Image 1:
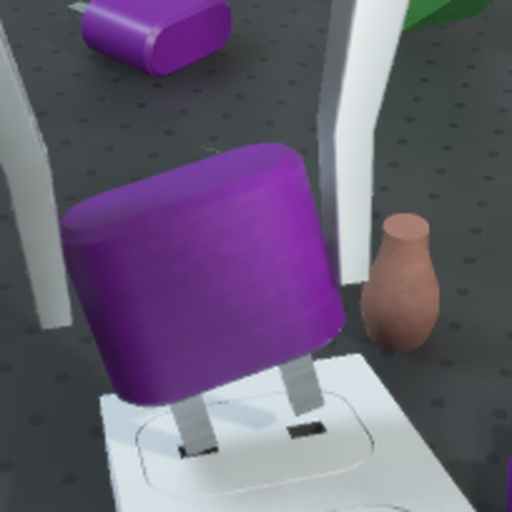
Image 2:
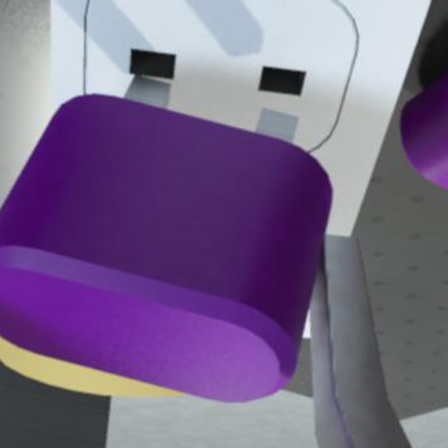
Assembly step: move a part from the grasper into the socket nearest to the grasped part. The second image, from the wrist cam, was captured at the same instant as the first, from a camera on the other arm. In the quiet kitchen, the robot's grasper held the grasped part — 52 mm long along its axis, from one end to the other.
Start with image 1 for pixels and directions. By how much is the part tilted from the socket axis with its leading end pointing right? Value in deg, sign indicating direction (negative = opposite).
12

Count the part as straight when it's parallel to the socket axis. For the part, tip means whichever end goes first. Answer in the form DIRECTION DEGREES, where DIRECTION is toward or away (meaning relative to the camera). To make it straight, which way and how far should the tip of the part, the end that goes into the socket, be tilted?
toward 2

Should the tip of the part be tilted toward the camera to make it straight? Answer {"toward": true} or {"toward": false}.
{"toward": true}

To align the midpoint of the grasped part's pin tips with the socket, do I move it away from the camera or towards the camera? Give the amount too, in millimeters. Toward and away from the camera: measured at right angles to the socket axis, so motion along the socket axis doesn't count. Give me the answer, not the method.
3 mm away

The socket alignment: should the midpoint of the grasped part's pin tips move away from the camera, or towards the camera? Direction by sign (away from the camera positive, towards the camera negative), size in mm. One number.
3
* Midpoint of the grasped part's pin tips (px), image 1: x=255, y=427
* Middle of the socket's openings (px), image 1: x=253, y=439
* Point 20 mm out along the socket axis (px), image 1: x=245, y=348
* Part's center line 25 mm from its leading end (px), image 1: x=219, y=316
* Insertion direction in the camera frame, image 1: [0.05, 0.93, 0.37]
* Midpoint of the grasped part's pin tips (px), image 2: x=216, y=103
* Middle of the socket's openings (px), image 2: x=217, y=72
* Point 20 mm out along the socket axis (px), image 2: x=214, y=152
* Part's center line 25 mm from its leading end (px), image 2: x=178, y=202
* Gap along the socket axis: 4 mm
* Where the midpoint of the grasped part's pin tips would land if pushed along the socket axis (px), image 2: x=216, y=87
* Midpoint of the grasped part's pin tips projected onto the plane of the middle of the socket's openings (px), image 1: x=257, y=446
